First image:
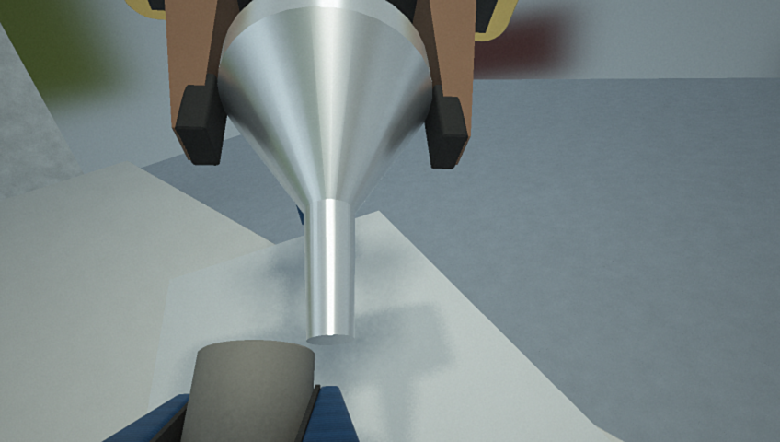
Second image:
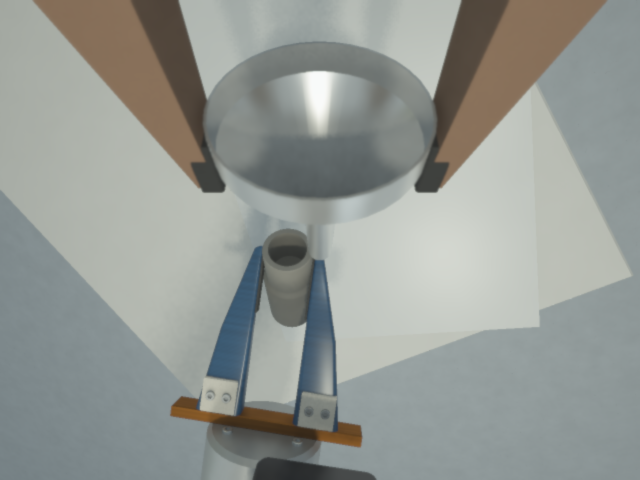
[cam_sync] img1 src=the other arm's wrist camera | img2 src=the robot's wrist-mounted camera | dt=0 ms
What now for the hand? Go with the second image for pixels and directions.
Move the grasped funnel 15 mm left and 2 mm away from the camera. Then push it straight in.
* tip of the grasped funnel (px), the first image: (330,340)
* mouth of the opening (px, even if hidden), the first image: (258,353)
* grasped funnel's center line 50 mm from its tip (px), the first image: (329,157)
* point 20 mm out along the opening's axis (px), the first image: (268,267)
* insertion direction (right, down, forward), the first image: [0.05, 0.86, -0.51]
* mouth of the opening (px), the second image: (287,249)
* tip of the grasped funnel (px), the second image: (320,250)
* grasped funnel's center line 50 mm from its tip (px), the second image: (320,179)
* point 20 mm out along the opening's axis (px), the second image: (285,224)
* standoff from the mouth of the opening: 2 mm
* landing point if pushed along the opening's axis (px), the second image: (319,252)
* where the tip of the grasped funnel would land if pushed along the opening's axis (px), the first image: (330,350)
